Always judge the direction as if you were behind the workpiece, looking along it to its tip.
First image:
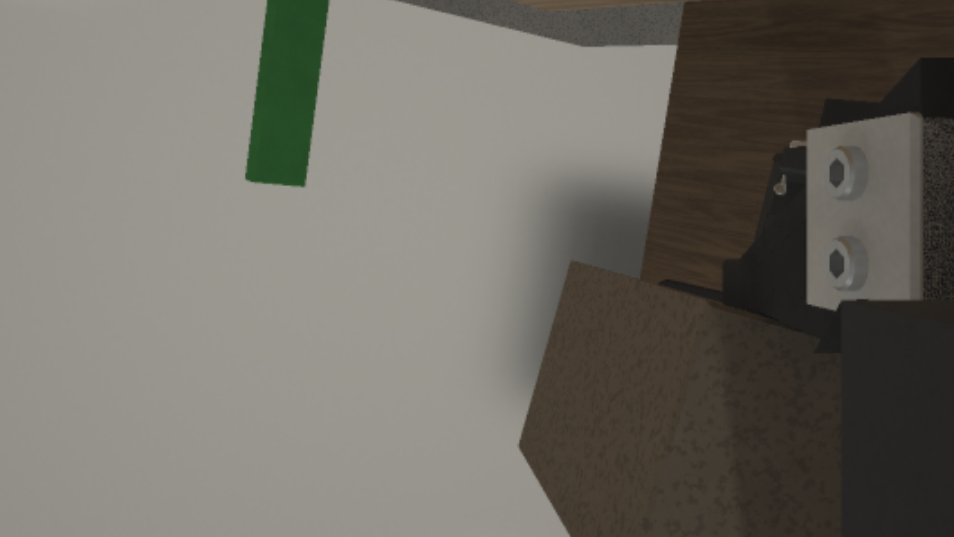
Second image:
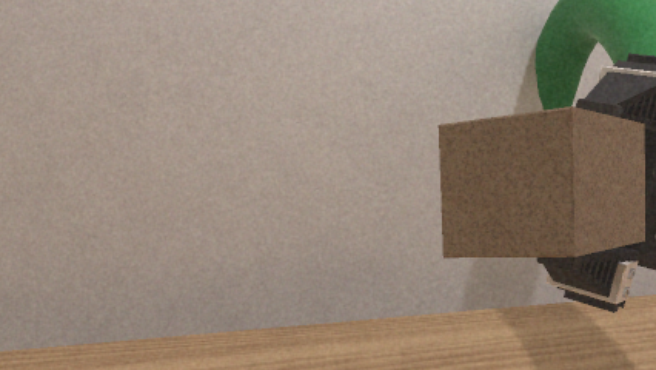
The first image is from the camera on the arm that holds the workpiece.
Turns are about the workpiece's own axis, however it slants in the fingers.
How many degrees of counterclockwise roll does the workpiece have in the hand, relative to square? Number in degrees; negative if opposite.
-16

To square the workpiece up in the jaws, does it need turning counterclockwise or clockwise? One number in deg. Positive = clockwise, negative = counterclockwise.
-16
